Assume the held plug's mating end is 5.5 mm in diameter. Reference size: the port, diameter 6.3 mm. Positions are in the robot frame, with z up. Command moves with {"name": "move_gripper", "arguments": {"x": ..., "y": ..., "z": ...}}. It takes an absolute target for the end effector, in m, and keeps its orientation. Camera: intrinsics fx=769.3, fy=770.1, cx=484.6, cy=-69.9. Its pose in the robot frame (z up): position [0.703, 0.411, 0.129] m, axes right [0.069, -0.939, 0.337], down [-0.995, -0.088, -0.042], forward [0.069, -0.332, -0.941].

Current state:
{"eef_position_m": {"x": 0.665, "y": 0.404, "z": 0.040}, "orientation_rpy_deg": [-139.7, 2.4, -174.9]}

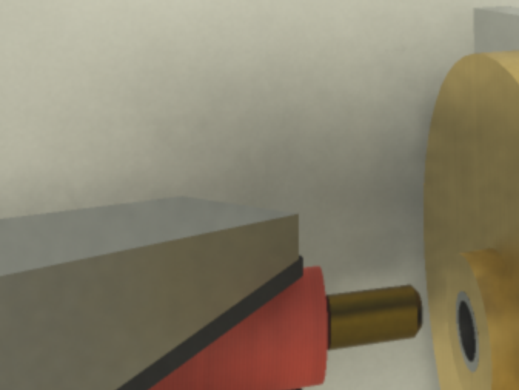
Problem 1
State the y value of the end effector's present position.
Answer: 0.404
